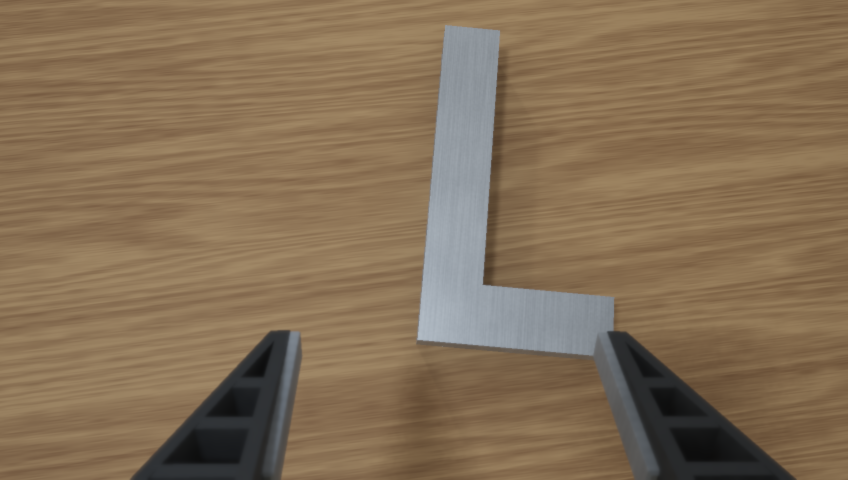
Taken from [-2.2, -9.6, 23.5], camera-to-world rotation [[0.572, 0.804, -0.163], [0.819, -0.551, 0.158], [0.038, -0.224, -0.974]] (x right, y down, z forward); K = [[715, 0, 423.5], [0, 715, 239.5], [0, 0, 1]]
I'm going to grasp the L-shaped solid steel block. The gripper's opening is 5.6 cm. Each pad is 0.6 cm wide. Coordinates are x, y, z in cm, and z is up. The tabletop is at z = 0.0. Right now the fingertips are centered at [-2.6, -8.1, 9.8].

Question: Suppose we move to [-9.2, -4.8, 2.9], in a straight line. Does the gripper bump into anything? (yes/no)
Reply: no

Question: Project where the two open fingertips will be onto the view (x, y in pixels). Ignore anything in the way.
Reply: [305, 117] and [488, 120]

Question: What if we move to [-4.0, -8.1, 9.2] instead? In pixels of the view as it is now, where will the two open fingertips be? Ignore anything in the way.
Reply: [266, 286] and [545, 288]

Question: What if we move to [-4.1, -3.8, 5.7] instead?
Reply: [434, 211] and [649, 213]

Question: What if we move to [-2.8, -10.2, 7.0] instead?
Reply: [233, 398] and [483, 398]

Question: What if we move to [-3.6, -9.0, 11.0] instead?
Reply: [215, 318] and [538, 319]

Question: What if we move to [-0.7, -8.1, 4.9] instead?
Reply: [367, 421] and [588, 420]

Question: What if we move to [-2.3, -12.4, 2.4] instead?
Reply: [213, 462] and [413, 461]
